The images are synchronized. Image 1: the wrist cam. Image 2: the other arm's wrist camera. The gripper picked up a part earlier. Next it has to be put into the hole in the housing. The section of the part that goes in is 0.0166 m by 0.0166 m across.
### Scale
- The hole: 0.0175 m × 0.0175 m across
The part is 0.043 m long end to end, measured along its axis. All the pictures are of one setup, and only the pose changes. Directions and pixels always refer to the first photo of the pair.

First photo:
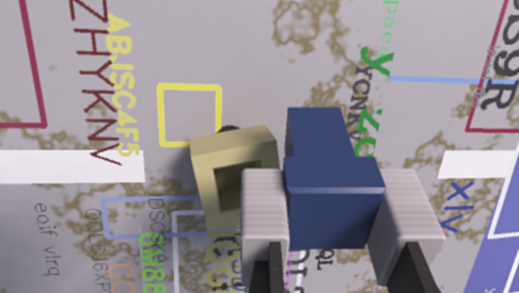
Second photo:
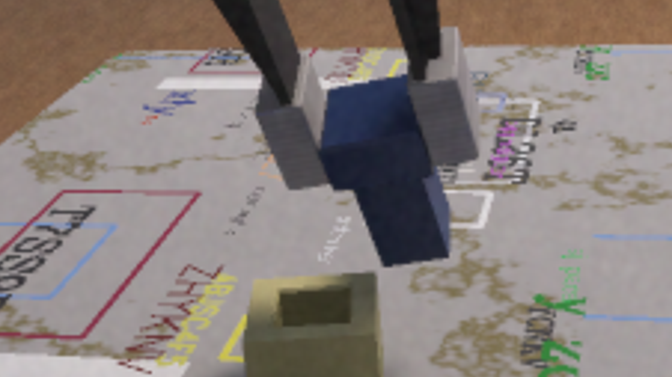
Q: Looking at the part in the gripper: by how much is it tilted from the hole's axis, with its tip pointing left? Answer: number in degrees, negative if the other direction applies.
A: -9
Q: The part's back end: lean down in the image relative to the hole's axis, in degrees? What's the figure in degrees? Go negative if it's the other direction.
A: 19
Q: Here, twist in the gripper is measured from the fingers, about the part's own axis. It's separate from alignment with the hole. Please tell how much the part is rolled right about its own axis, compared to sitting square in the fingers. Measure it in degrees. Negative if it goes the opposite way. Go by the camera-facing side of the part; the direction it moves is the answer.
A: 0
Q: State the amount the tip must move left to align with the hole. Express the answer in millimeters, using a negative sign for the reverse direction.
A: 22.9
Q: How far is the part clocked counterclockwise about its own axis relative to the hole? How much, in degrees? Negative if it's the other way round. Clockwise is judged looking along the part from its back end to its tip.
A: -7
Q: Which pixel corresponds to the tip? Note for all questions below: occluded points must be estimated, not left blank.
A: (310, 127)

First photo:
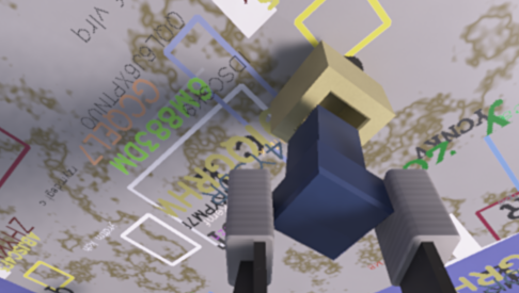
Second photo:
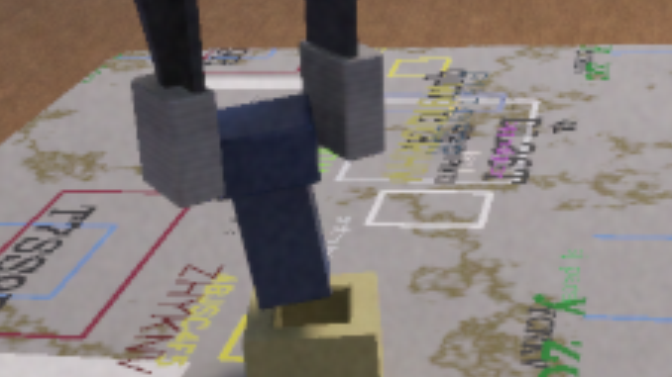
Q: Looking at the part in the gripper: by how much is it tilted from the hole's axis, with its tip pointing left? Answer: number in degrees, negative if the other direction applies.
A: -3
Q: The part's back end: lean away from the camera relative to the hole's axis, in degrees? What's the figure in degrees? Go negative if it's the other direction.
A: -5
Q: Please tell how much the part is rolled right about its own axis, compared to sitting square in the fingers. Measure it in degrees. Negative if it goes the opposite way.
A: 31
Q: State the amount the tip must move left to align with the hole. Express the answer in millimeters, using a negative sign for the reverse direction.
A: -3.8
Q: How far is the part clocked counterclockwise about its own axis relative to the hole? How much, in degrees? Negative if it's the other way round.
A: 3
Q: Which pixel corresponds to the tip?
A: (322, 134)

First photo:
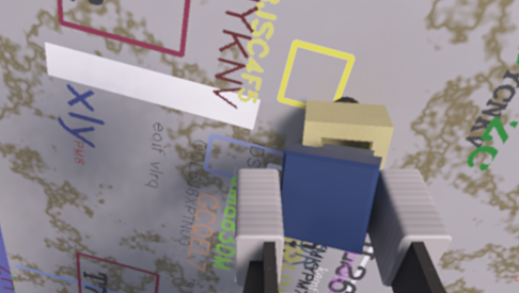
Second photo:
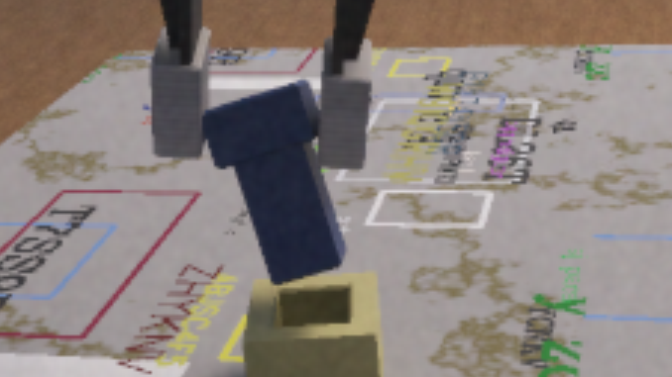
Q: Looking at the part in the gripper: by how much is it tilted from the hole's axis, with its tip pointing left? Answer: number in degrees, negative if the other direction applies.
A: -9
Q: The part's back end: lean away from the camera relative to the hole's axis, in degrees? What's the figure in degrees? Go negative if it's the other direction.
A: -19
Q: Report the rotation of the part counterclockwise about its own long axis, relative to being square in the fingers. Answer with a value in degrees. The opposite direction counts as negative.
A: -5
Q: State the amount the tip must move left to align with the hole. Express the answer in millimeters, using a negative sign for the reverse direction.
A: 1.0
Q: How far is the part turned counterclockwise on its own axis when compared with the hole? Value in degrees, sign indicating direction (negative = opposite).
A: 0
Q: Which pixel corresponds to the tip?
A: (345, 169)
